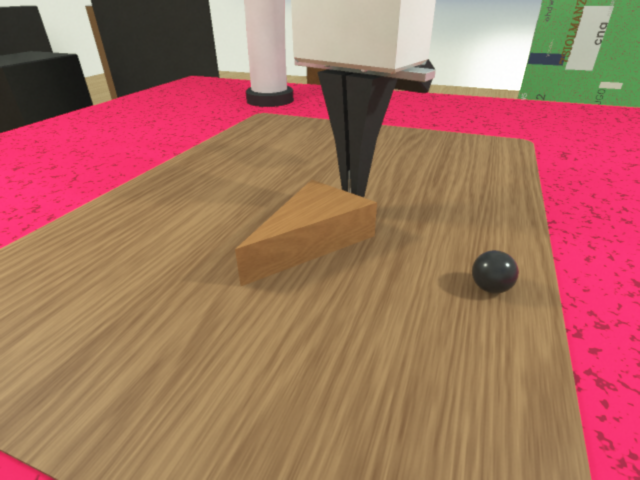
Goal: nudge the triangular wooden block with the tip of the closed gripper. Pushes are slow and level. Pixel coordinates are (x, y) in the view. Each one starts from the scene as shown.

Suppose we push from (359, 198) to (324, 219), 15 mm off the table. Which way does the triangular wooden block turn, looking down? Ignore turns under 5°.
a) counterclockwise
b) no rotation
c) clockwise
b

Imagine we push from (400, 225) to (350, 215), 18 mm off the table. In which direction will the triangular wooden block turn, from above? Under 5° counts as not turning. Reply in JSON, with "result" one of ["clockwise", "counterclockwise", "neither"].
{"result": "counterclockwise"}

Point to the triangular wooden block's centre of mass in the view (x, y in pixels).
(312, 224)
